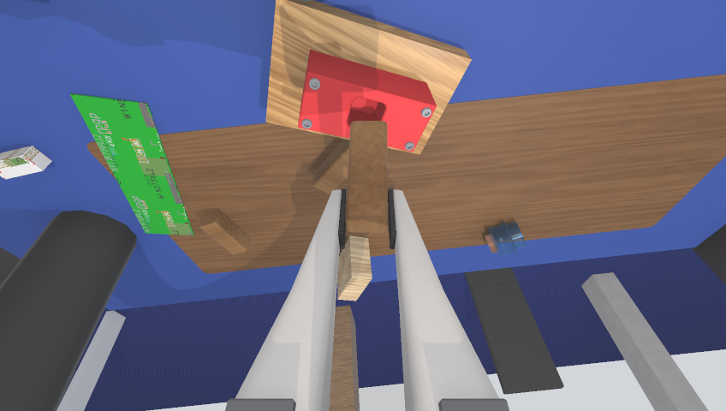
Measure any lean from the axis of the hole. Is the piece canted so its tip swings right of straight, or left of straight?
Right

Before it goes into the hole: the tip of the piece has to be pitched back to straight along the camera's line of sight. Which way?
Away from the lens

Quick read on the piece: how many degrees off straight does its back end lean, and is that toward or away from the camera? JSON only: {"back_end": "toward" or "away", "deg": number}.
{"back_end": "away", "deg": 13}

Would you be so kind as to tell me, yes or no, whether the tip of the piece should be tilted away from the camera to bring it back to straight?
Yes

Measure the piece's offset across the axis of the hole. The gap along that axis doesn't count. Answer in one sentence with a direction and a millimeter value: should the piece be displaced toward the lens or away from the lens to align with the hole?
It should be displaced 8.1 mm away from the lens.

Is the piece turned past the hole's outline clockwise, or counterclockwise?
counterclockwise

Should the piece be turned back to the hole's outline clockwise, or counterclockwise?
clockwise

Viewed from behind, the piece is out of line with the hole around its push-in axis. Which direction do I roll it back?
Clockwise
